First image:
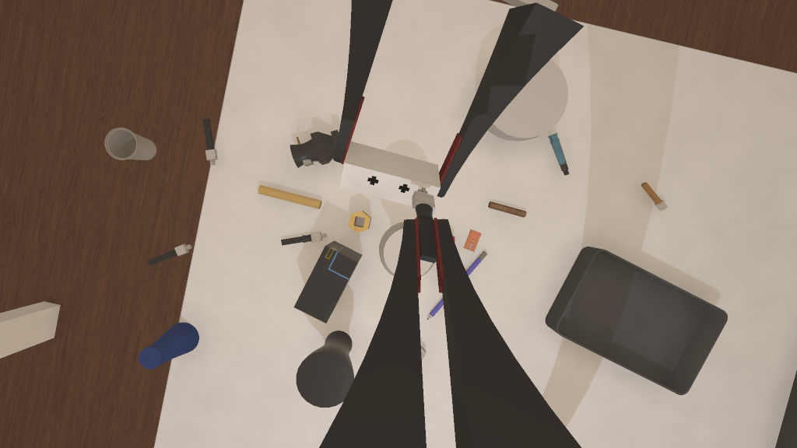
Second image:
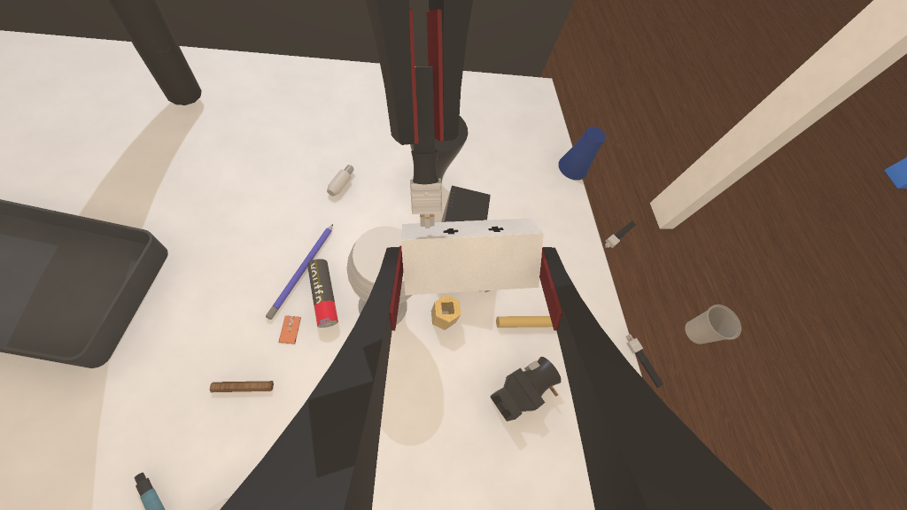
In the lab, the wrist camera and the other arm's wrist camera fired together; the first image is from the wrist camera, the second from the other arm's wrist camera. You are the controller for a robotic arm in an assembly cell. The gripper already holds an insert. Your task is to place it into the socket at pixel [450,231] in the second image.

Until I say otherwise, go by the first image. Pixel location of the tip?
(422, 191)

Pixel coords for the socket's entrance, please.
(404, 188)

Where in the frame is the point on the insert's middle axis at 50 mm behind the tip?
(426, 242)

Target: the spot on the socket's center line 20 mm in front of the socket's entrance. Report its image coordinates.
(403, 207)

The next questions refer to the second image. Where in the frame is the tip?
(427, 225)

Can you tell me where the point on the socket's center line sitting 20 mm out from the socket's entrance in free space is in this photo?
(450, 188)

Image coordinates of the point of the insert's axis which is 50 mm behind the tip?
(422, 104)

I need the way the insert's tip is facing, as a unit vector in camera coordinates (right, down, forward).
[0.01, 0.87, 0.49]

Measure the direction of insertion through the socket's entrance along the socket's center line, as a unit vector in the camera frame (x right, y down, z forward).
[0.02, 0.91, 0.42]

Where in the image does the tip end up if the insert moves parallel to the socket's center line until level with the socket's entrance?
(428, 236)

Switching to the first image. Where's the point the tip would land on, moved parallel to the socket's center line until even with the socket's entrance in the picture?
(422, 186)

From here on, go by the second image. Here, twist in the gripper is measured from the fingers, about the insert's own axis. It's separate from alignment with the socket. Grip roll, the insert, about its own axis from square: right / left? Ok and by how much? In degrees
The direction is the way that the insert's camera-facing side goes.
Hard to tell from this view: somewhere between 23° left and 7° right. A closer look or another angle would help.

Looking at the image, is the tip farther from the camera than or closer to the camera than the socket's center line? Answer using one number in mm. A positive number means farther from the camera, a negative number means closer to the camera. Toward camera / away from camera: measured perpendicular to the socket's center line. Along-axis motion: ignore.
-5.6

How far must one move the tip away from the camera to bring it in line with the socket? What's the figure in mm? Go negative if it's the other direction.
5.6

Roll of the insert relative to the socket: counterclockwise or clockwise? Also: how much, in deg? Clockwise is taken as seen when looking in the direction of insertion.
Hard to tell from this view: somewhere between 20° clockwise and 10° counterclockwise. I'd look again from closer, or from another side.

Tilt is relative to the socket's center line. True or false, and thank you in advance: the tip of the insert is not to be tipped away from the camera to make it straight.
True

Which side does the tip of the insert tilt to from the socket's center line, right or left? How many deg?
0°

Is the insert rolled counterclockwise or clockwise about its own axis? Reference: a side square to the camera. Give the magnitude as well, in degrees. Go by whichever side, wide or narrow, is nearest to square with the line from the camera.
Unclear from this view: somewhere between 17° clockwise and 17° counterclockwise. A closer look or another angle would help.
